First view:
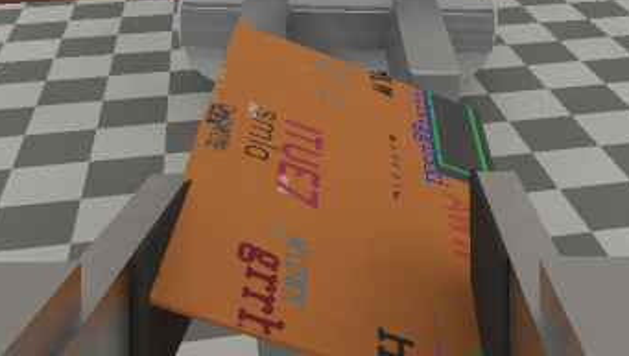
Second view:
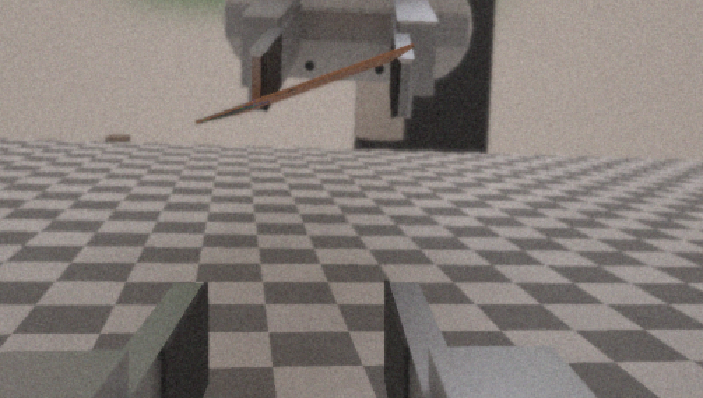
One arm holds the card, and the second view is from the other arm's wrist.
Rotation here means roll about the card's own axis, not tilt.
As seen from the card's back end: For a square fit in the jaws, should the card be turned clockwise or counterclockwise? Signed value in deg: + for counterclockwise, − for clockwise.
22

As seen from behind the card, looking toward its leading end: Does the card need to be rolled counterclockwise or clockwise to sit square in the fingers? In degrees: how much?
22 deg counterclockwise
